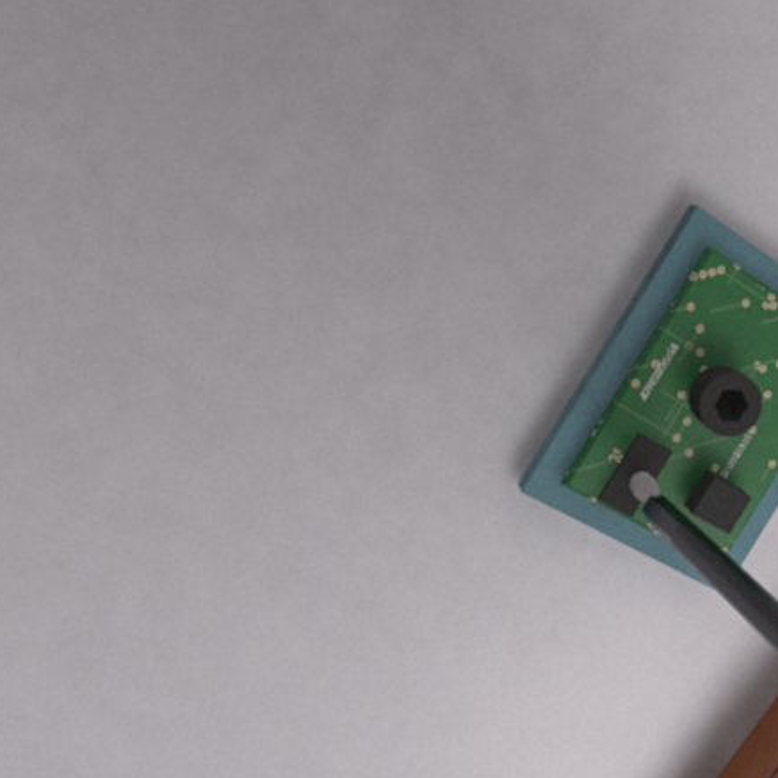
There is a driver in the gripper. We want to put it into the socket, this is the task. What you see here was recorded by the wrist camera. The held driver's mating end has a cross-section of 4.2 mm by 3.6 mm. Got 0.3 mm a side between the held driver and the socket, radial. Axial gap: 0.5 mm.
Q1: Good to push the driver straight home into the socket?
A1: Not yet. Swing the driver's rear end 10° to the left and 7° toward the top of the picture, pivoting on its tip. Turn it 2° anticlockwise, as seen from its rear end. Move the driver 0.0114 m to the right and 0.0131 m toward the top of the picture. Then slide it straight in.
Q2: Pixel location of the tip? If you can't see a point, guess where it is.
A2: (654, 507)
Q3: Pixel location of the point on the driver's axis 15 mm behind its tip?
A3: (702, 553)
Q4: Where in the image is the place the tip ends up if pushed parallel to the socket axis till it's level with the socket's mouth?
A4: (653, 506)
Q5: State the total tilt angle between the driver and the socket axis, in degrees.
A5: 12
